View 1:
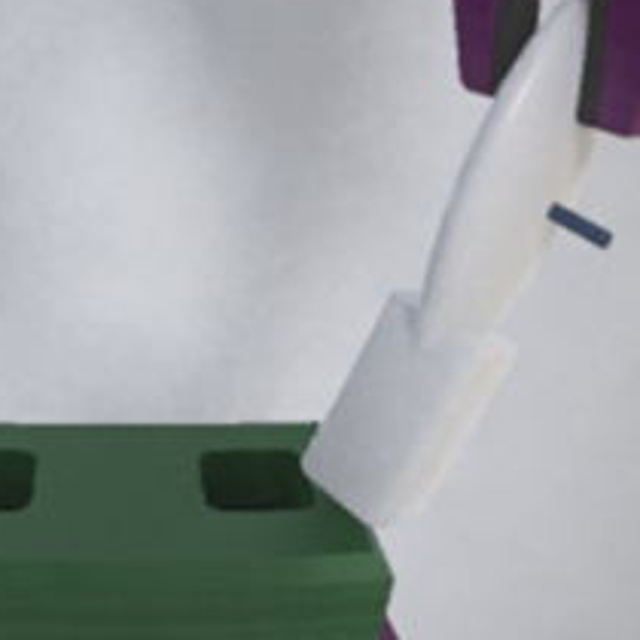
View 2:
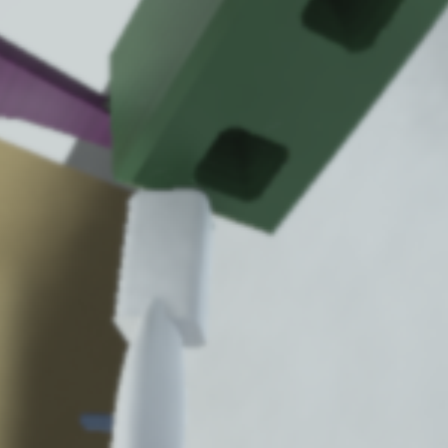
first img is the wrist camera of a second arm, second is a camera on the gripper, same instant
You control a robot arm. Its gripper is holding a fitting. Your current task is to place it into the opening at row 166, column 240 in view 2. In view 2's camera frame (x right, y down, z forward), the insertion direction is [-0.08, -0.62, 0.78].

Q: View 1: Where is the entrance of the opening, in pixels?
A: (255, 477)

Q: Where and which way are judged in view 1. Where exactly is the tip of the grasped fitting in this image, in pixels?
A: (361, 488)

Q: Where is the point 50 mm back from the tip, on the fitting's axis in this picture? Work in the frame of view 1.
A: (577, 64)

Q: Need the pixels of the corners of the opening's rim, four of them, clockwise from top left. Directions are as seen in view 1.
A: (196, 449), (298, 447), (321, 507), (206, 511)

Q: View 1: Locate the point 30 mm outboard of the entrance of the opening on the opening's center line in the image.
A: (277, 228)

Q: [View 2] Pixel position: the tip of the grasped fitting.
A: (173, 209)

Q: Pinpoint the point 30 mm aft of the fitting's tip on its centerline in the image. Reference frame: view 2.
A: (156, 387)

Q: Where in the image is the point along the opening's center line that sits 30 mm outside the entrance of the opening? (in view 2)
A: (274, 306)

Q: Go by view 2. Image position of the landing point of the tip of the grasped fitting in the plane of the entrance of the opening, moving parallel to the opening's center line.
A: (172, 198)

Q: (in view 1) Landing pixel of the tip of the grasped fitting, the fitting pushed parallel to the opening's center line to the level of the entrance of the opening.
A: (357, 508)

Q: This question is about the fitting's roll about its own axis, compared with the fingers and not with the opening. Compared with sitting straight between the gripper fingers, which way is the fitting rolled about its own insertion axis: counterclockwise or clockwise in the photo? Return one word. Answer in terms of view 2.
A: counterclockwise

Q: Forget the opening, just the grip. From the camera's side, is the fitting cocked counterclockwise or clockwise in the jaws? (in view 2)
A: counterclockwise

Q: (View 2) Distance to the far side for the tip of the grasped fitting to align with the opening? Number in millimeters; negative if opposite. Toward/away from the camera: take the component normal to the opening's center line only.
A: -4.1

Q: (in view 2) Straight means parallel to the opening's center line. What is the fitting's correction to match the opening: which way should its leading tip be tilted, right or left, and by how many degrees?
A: Left, 12 degrees

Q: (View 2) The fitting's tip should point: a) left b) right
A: a

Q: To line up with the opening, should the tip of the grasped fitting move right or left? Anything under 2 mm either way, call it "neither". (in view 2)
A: Right

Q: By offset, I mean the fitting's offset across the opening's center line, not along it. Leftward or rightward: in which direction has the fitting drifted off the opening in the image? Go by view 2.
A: Leftward

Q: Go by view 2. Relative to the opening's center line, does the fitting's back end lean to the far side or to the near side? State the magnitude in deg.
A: Far side, 17 degrees

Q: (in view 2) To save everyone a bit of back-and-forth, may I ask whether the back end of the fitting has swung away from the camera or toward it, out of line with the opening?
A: Away
